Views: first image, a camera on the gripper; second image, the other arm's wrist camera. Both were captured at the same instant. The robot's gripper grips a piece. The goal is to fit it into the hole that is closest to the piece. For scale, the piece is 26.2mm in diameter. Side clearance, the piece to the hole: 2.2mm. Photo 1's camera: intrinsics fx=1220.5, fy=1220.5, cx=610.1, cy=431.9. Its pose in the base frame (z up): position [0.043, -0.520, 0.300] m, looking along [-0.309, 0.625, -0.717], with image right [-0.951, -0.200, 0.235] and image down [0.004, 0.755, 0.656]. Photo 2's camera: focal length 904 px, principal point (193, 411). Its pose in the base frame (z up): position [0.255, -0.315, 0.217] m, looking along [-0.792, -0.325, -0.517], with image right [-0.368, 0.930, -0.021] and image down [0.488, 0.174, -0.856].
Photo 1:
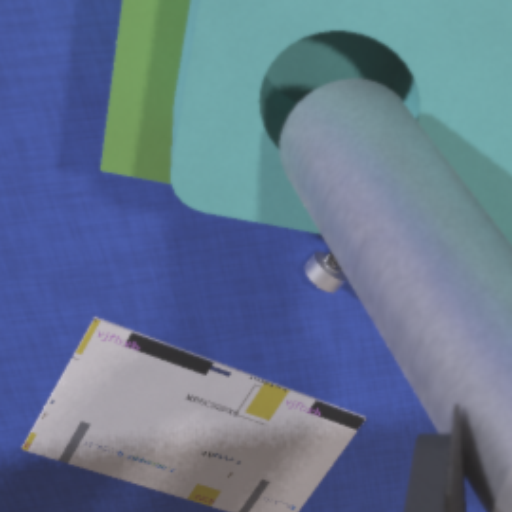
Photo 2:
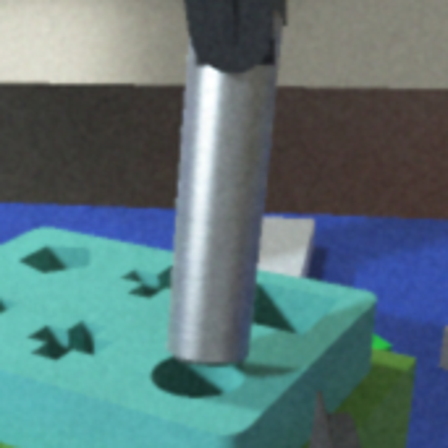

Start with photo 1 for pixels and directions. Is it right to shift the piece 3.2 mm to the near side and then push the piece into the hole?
Not yet. Swing the piece's rear end 14.1° left and 3.5° to the near side, pivoting on its tip. Then make that move, and push it straight in.
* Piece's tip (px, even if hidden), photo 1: (344, 137)
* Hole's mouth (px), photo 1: (341, 106)
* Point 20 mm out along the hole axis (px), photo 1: (349, 157)
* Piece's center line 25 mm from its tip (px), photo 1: (390, 206)
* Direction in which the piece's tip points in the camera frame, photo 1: [-0.47, -0.64, 0.61]
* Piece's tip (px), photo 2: (207, 357)
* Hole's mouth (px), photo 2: (198, 374)
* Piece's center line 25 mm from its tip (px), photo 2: (214, 279)
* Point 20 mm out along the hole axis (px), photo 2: (196, 317)
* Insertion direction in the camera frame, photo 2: [0.02, 0.86, 0.52]
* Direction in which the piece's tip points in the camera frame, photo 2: [-0.08, 0.95, 0.30]
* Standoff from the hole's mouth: 6.4 mm
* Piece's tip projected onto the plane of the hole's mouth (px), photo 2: (207, 375)
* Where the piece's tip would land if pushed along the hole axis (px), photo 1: (341, 121)
